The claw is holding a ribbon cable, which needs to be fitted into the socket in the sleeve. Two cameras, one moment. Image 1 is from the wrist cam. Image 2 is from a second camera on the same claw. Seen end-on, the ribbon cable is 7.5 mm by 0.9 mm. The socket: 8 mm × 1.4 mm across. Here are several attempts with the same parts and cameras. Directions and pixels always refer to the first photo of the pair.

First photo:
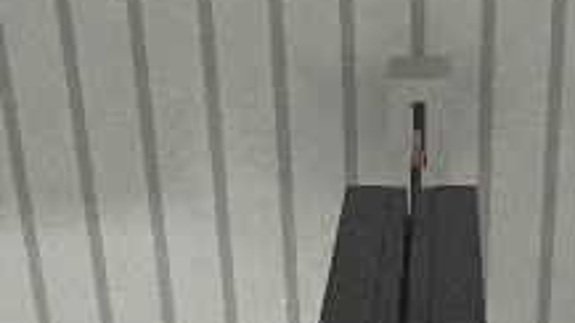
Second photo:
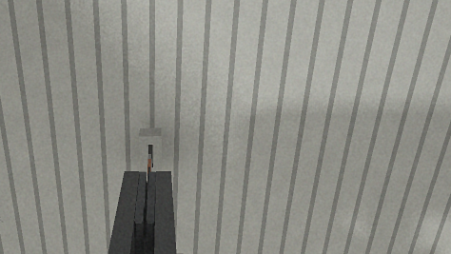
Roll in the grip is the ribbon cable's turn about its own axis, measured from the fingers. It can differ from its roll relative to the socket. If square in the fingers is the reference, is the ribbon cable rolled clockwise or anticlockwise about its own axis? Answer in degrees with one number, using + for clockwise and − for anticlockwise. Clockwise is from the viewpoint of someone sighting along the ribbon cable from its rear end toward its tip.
0.0

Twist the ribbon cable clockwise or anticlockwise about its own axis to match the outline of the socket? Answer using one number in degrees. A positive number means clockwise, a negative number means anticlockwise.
-0.9

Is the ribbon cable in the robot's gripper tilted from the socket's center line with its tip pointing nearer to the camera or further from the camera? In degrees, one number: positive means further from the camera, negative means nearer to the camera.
0.0

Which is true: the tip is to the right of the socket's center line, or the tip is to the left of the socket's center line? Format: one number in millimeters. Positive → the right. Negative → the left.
0.0
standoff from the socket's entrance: 8.0 mm

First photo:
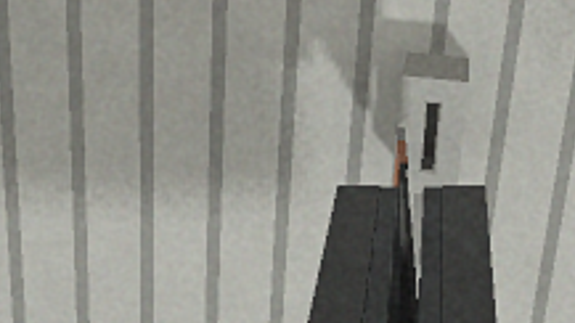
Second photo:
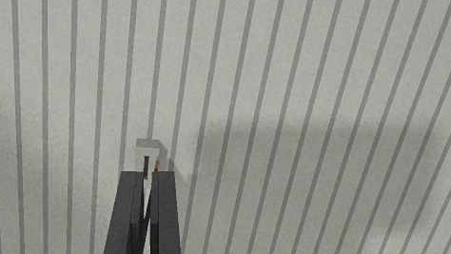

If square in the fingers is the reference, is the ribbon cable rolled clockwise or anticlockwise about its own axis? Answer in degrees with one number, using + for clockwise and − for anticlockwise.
5.9

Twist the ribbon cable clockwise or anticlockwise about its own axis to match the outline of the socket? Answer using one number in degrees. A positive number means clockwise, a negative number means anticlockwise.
-0.7

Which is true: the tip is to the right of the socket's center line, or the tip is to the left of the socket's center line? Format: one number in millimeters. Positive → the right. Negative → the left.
-3.2
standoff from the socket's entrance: 2.7 mm

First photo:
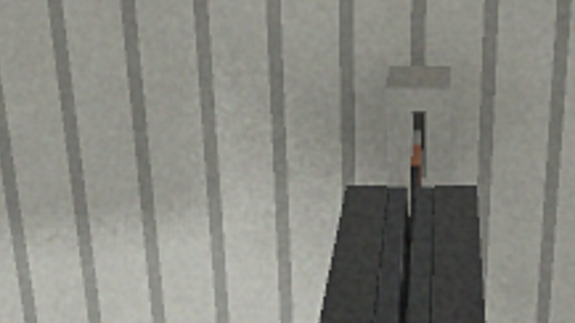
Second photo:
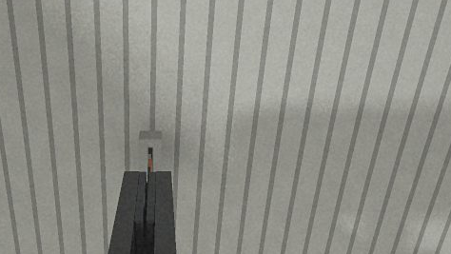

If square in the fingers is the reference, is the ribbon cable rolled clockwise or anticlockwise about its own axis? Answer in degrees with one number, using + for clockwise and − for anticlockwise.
0.0

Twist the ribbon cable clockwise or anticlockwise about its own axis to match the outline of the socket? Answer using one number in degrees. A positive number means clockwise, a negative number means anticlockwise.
0.0

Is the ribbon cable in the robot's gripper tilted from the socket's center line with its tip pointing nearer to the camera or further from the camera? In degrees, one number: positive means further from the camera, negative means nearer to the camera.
0.0

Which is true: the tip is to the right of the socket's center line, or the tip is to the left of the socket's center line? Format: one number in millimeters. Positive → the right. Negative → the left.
0.0
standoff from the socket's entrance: 4.8 mm

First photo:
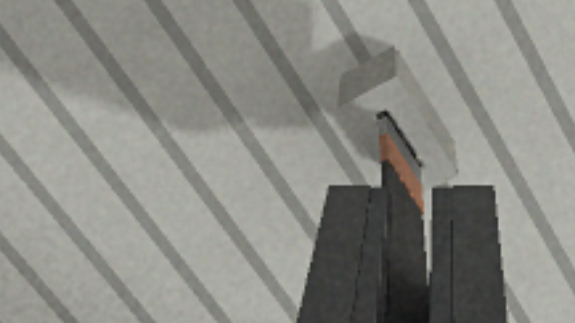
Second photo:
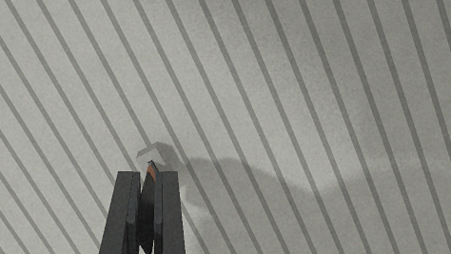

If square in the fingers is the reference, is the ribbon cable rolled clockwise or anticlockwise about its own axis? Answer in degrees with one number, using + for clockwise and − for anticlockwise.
-28.8

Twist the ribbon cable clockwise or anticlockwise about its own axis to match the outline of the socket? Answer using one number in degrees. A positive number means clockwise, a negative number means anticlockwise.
0.0

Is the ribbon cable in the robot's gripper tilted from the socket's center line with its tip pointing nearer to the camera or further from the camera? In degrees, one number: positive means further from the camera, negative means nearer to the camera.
0.0

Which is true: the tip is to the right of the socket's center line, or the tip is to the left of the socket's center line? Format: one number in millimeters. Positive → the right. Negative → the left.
0.1
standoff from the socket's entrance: 0.4 mm

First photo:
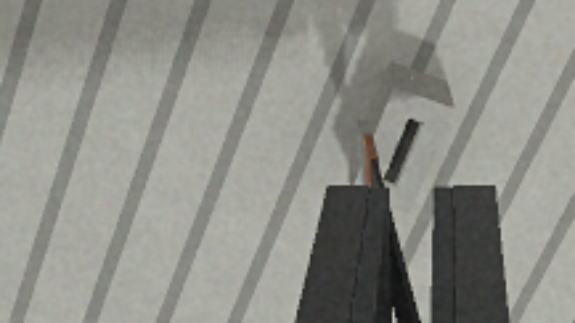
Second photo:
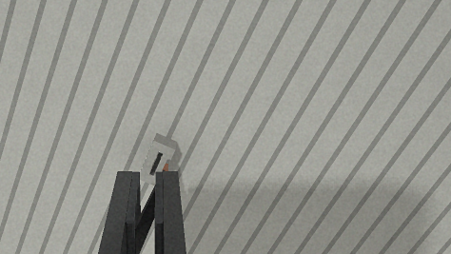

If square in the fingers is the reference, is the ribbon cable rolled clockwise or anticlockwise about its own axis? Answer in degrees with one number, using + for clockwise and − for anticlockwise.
0.4

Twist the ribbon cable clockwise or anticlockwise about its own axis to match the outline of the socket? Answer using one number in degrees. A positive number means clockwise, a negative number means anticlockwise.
22.3

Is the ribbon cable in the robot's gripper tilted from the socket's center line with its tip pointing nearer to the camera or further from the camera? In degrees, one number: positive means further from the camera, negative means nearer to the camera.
-2.3

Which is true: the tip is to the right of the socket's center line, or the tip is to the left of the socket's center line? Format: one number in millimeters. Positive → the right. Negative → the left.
-4.1
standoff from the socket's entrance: 1.9 mm
